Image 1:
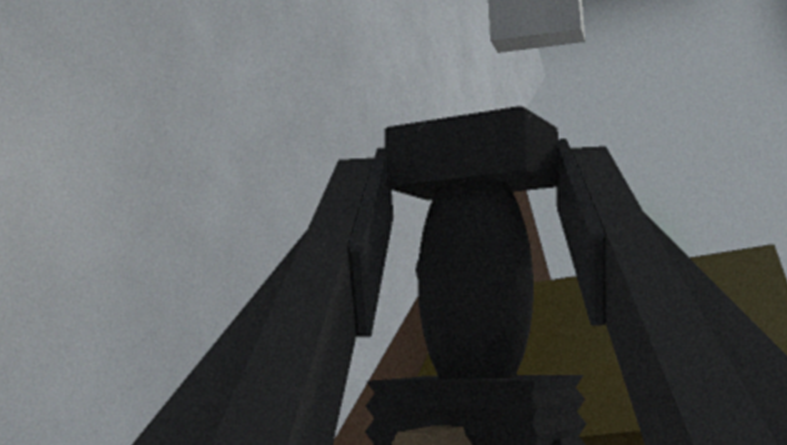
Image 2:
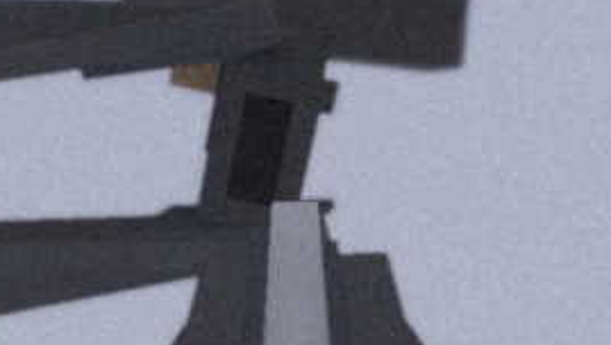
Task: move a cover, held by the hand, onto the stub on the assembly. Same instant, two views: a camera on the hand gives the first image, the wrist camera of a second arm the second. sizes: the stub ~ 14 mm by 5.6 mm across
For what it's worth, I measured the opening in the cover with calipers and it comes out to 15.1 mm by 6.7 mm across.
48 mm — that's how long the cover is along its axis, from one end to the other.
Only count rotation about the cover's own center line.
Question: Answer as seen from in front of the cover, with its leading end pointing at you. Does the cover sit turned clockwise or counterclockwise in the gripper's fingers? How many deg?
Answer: Clockwise, 26 degrees
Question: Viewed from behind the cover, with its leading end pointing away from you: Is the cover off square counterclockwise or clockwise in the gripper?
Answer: Counterclockwise
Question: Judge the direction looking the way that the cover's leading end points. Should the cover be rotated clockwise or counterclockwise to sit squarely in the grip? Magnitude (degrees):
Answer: Clockwise, 26 degrees
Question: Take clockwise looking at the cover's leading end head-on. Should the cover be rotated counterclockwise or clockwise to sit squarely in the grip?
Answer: Counterclockwise
